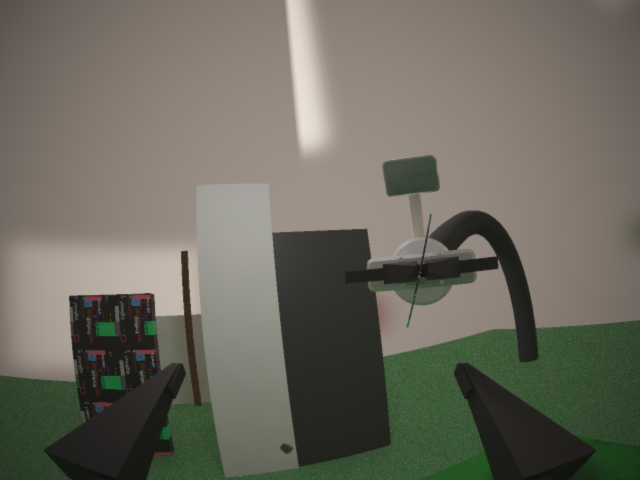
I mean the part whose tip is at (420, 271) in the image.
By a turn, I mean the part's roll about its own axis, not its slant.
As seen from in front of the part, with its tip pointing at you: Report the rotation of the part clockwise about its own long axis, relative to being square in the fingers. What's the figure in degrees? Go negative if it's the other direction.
17

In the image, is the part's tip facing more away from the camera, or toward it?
Toward
